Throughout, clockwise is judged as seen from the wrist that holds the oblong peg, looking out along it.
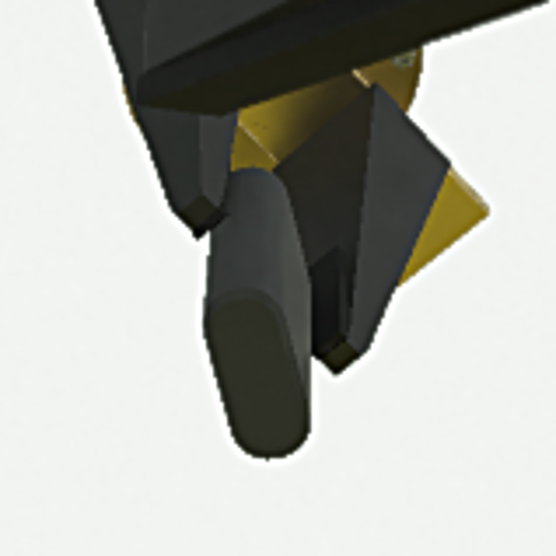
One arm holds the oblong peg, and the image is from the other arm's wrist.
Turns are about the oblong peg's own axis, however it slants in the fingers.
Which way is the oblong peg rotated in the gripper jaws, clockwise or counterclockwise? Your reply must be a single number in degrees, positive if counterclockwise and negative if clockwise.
28
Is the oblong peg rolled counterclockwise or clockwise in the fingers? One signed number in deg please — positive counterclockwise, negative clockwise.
28
